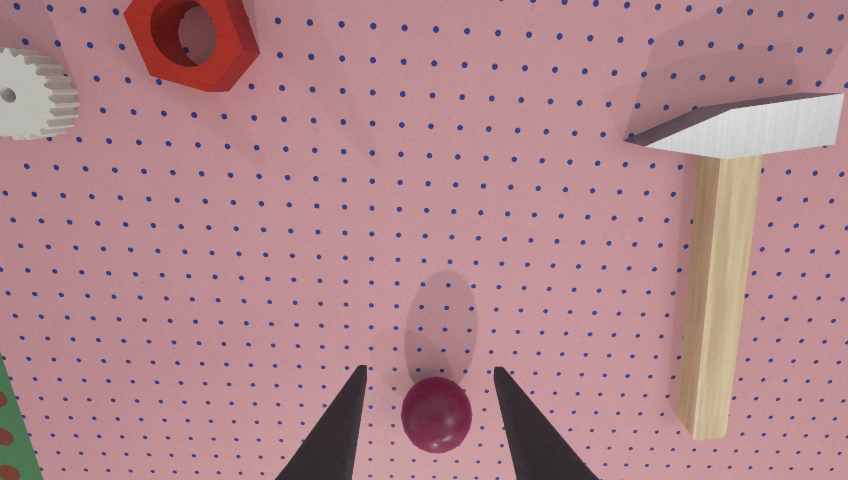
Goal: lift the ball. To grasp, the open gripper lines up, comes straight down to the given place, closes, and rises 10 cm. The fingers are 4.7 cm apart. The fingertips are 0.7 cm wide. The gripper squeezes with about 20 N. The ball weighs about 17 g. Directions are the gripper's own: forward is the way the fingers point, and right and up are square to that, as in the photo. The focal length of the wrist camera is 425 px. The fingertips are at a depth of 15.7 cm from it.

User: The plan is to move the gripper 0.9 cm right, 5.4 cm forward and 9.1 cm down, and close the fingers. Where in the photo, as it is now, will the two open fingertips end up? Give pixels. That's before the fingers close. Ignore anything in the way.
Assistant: (397, 446) and (480, 446)

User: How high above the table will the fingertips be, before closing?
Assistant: 1.5 cm

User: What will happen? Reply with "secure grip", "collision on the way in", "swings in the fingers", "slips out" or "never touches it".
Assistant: never touches it

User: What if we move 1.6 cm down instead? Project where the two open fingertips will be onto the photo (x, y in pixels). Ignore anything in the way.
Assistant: (367, 405) and (490, 406)

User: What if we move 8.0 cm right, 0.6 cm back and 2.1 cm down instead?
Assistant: (579, 430) and (701, 431)
